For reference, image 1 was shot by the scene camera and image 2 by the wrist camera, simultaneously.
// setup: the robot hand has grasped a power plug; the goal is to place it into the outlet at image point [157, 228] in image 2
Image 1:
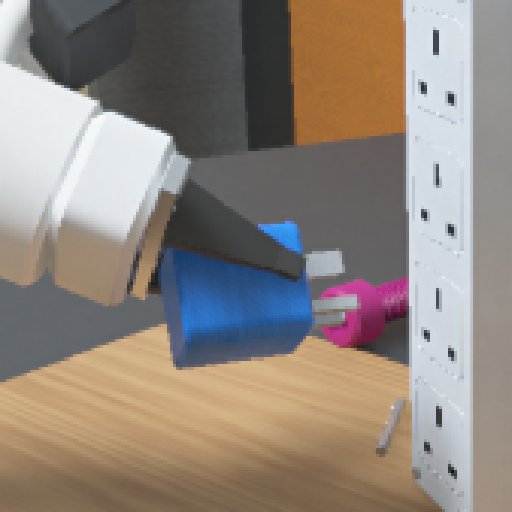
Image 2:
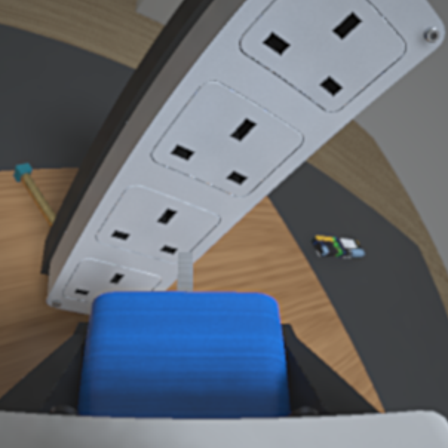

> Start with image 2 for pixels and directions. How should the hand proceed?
Tilt the power plug's rear end 5° to the right and 3° further from the camera, pivoting on its tip. Roll it 32° clockwise, as seen from its rear end. Move the power plug 8.1 mm to the left and 16.1 mm further from the camera. Then guide it straight in.
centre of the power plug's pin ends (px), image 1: (345, 283)
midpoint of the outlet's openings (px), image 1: (438, 319)
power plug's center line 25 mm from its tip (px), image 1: (274, 292)
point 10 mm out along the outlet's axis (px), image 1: (412, 323)
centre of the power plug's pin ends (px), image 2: (185, 276)
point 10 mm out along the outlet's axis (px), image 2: (158, 248)
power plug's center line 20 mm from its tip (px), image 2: (184, 334)
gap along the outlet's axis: 34.1 mm
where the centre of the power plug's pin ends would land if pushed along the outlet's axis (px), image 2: (176, 197)
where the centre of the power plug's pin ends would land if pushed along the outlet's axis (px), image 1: (435, 269)
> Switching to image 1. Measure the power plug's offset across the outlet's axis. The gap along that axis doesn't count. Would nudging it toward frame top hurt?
Yes
